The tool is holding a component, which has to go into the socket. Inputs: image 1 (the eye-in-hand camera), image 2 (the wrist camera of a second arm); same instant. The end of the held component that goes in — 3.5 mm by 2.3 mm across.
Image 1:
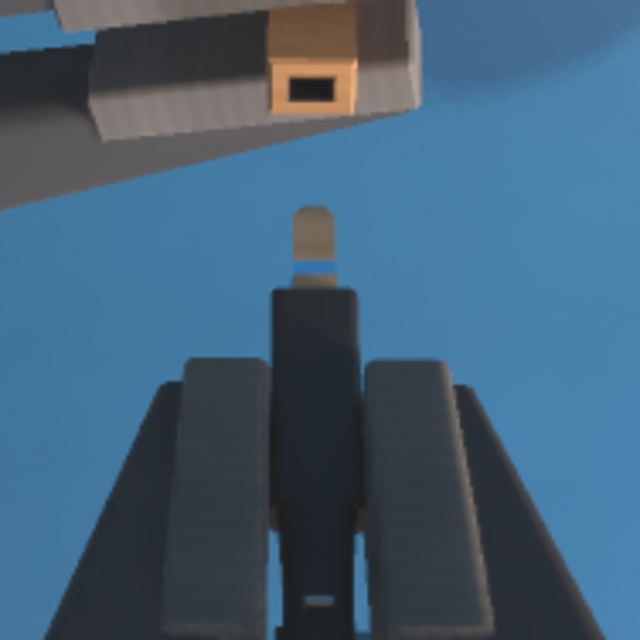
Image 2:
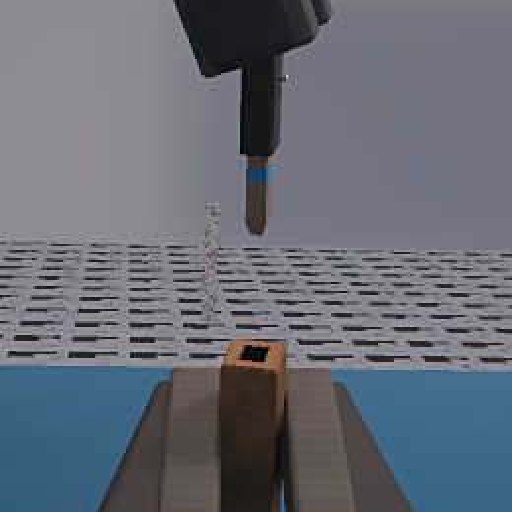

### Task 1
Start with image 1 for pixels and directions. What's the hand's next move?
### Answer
It's lined up and straight, so guide it straight in.
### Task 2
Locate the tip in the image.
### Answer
(313, 211)
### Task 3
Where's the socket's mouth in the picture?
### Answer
(311, 89)
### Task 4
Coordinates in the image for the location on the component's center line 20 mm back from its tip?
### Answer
(315, 400)
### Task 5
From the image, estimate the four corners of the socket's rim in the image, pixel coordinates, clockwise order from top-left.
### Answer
(289, 78), (334, 78), (333, 101), (289, 100)
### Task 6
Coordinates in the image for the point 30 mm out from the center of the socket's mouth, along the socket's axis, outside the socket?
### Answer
(314, 345)
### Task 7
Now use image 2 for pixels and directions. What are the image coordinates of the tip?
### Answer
(257, 232)
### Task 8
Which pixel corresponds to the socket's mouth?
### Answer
(254, 353)
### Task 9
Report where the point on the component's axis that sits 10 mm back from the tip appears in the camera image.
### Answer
(259, 148)
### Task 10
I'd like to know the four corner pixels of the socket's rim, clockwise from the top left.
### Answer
(245, 345), (268, 347), (262, 362), (239, 359)
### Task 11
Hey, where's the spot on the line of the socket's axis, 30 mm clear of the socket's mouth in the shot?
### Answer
(261, 108)
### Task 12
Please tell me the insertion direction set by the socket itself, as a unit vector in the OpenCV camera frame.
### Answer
[-0.02, 0.94, 0.33]
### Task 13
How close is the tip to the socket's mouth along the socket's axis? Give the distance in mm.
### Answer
15 mm
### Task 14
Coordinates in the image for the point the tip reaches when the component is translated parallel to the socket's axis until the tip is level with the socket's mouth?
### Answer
(254, 353)
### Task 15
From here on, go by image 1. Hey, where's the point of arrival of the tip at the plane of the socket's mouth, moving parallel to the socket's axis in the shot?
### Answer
(311, 89)
